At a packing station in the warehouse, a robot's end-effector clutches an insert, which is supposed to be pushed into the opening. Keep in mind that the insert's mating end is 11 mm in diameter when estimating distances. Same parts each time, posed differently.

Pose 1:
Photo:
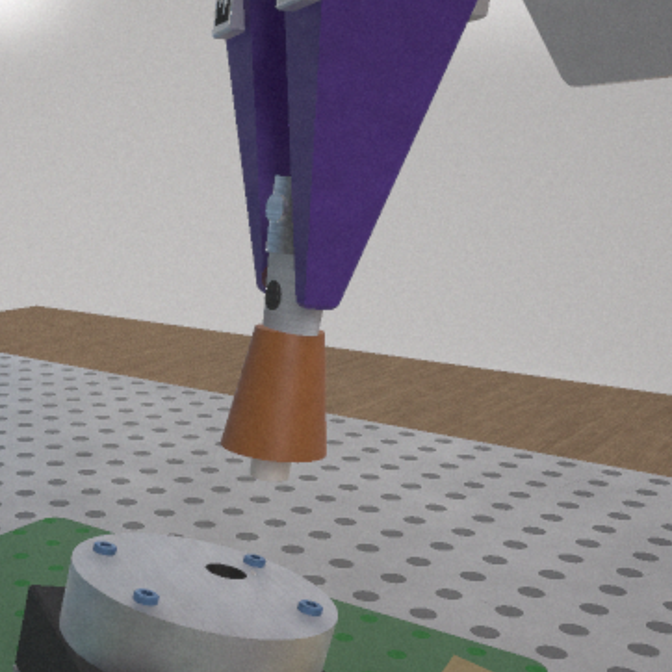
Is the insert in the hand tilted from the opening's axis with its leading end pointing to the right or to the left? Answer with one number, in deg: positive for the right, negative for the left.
6.4
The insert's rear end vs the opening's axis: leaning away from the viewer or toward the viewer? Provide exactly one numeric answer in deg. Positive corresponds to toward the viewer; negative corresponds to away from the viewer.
3.1
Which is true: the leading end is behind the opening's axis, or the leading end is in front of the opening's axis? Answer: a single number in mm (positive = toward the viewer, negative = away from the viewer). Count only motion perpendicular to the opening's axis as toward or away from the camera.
1.2
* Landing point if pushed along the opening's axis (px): [242, 576]

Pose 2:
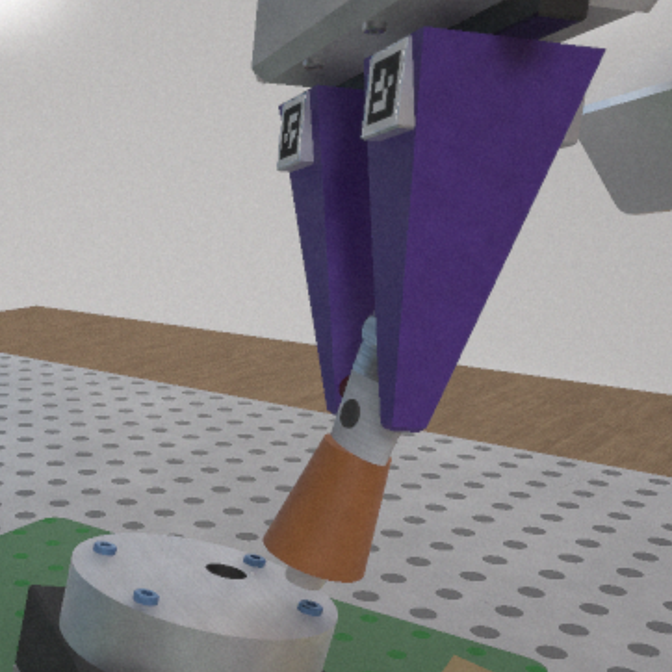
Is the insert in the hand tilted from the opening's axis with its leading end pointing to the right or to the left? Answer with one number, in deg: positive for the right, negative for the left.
-5.7
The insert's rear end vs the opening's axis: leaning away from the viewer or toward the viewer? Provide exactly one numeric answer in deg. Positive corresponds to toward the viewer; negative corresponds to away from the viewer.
5.1
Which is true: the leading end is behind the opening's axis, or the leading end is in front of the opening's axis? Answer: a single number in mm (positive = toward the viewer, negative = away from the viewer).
7.9
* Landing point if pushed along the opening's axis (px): [297, 599]

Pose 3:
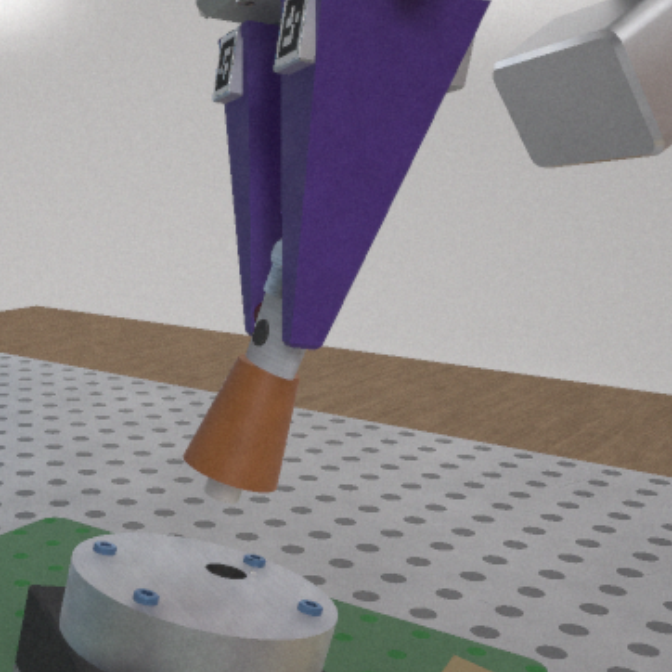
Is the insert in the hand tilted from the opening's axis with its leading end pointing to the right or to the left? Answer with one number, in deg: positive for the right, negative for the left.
-6.6
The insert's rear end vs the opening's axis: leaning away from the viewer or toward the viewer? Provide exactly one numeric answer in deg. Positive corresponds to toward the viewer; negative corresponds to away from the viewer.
3.1
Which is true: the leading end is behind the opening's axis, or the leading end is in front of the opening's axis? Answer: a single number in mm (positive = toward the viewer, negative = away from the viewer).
-12.8
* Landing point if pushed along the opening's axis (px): [206, 553]
